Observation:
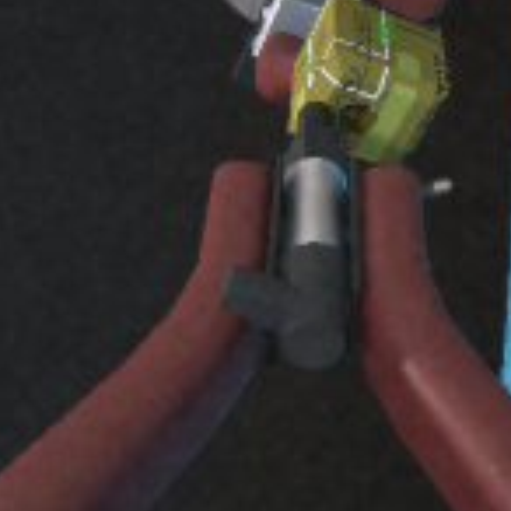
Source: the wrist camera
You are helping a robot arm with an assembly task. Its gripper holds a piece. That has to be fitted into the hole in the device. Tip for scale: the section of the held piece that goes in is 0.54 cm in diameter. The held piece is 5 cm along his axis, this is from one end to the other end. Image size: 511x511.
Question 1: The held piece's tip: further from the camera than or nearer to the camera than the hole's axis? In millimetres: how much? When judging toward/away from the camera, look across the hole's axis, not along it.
1.1 mm nearer
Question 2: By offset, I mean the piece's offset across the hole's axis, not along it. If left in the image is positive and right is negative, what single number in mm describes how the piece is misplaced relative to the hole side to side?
+6.2 mm
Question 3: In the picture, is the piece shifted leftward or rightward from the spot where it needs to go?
It's shifted leftward.
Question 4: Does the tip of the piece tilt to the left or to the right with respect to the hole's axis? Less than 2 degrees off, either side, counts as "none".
none
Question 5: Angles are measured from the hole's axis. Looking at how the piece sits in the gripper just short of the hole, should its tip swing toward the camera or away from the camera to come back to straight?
Its tip should swing 9° toward the camera.
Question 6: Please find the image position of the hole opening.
(358, 120)
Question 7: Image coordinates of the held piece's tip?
(315, 116)
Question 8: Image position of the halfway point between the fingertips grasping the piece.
(316, 195)
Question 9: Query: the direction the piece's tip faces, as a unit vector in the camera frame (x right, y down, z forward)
[0.00, -0.44, 0.90]
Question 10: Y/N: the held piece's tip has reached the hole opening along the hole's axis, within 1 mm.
Yes
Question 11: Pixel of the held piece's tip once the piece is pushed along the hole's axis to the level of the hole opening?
(315, 113)
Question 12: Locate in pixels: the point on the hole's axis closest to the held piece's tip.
(358, 122)
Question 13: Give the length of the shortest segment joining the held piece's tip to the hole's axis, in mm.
6.3
